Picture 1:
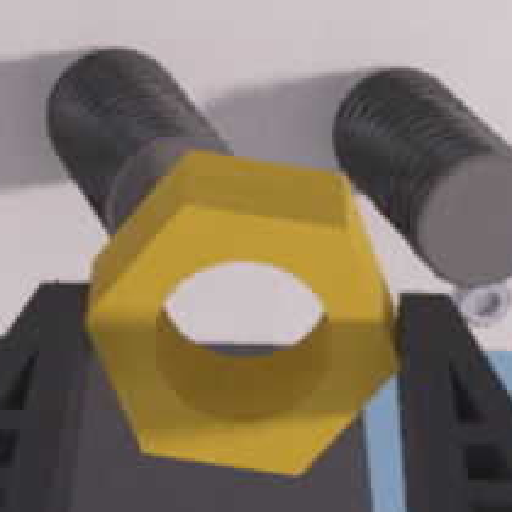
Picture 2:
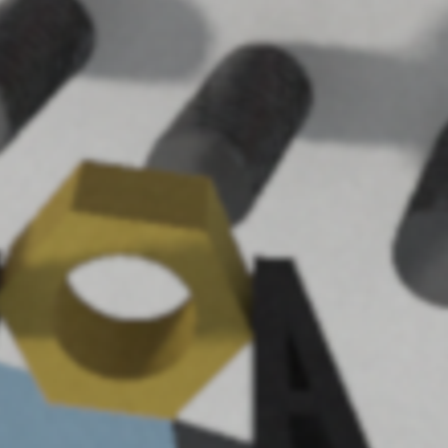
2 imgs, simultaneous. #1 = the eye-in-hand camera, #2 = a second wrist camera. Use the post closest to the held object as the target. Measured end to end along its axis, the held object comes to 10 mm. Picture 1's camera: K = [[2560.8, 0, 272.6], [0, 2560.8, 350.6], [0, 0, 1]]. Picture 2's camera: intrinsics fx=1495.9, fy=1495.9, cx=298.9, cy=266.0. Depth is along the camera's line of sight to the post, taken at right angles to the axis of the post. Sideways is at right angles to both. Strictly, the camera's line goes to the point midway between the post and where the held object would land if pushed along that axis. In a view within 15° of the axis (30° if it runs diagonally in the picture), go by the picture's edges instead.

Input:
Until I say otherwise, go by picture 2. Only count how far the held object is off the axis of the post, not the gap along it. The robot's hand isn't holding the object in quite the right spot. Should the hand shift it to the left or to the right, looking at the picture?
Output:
It should shift it to the right.
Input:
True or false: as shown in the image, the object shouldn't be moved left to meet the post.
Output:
True
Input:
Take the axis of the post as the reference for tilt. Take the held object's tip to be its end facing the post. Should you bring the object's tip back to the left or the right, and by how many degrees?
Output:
The right, 13°
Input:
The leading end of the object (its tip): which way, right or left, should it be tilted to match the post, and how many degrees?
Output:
Right, 13°
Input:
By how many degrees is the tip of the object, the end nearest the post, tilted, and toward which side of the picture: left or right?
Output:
13° to the left
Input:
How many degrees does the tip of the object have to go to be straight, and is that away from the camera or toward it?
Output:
10°, toward the camera
